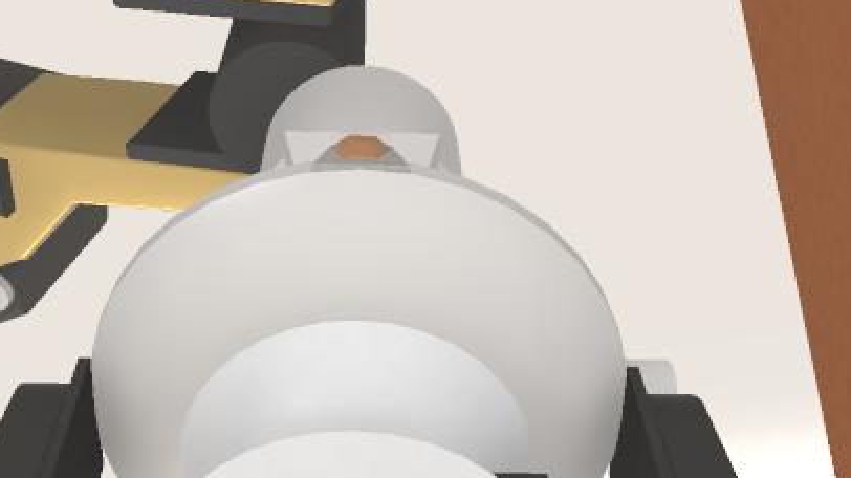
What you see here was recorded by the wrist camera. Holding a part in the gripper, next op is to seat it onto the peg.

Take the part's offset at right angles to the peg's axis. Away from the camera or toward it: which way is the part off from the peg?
away
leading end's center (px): [361, 154]
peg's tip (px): [286, 114]

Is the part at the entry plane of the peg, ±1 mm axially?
yes
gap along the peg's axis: 0.2 mm
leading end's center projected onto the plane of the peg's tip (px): [361, 153]
